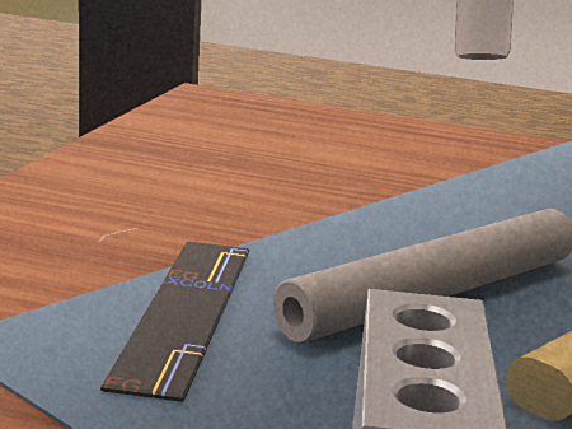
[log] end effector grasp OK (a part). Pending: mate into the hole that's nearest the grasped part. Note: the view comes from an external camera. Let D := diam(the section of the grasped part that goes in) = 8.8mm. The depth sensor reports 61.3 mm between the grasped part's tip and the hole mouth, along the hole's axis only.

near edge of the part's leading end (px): [481, 59]
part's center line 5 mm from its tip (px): [483, 24]
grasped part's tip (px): [482, 56]
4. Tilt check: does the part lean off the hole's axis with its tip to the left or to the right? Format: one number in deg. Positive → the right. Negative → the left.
5
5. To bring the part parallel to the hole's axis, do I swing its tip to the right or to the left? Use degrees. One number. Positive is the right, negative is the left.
-5
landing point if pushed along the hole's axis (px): [432, 394]
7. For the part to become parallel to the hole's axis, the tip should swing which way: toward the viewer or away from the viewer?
away
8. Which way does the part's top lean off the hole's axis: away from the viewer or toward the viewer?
away
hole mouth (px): [428, 394]
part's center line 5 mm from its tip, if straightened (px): [486, 24]
